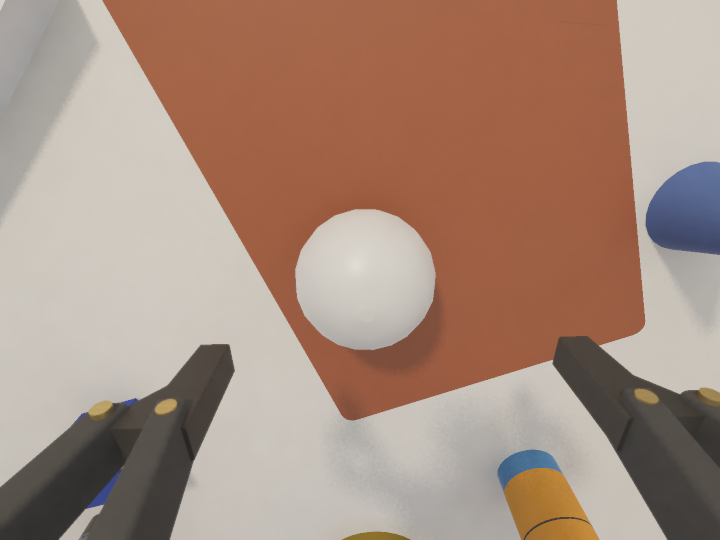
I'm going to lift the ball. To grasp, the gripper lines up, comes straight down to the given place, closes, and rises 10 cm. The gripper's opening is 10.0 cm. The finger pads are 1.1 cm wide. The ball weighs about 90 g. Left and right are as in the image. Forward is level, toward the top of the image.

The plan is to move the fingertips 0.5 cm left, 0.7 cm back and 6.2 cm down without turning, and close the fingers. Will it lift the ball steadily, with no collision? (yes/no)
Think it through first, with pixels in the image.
Open fingertips: (263, 287) and (475, 283)
Their height above the table: 3.7 cm
Way in: clear.
The fingers overlap it by 2.9 cm from their tips.
Width at the pads: 6.4 cm
Once gripped, the pads press on it about 10° from head-on.
Weight: about 90 g
Center of mass: (365, 279), 0.1 cm horizontally from the middle of where it's gripped
The pads can hold that.
Answer: yes

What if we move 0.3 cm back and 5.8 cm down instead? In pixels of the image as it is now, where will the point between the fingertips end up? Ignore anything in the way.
(381, 279)

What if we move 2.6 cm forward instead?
(397, 280)
